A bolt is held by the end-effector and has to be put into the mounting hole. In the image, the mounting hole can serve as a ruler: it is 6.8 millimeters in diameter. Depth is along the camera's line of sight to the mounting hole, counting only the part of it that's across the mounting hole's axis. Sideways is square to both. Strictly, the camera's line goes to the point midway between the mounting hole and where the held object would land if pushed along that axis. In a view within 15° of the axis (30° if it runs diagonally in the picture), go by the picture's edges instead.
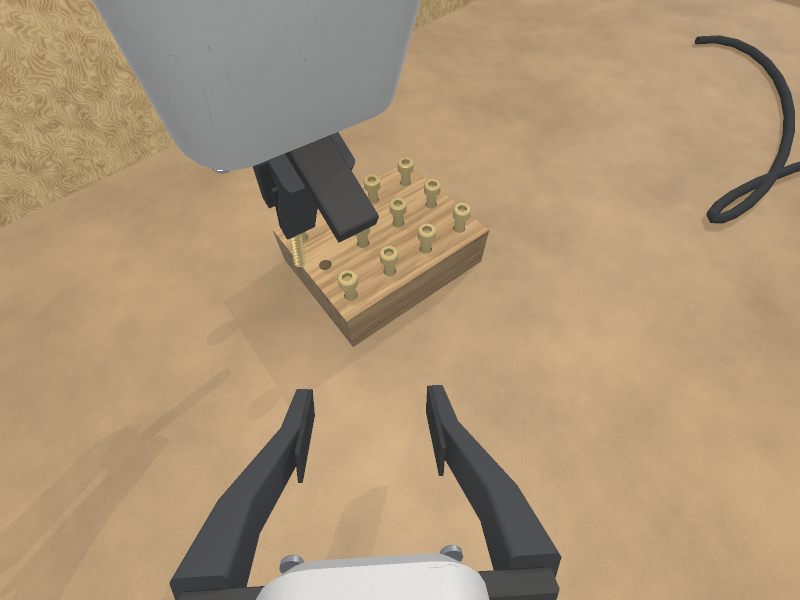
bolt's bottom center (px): (300, 263)
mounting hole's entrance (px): (325, 264)
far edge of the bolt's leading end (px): (298, 259)
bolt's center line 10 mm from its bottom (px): (297, 248)
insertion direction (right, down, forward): [0.01, 0.55, 0.84]
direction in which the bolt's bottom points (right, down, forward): [-0.09, 0.64, 0.77]
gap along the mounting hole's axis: 10.0 mm
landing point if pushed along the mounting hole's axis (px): (304, 275)
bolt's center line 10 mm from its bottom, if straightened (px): (295, 250)
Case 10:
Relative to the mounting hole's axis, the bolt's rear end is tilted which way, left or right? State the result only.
right
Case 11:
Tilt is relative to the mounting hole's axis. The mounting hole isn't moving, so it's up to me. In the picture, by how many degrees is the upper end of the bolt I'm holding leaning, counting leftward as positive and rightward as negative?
-8°
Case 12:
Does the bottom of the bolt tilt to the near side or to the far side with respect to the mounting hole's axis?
near side
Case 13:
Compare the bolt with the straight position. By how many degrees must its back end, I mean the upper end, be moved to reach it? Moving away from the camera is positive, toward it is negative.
-4°
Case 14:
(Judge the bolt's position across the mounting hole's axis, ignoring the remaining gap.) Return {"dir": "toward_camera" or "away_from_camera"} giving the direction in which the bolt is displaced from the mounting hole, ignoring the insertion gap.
{"dir": "toward_camera"}
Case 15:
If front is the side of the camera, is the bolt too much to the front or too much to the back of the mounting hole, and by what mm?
Too much to the front, 2.8 mm.
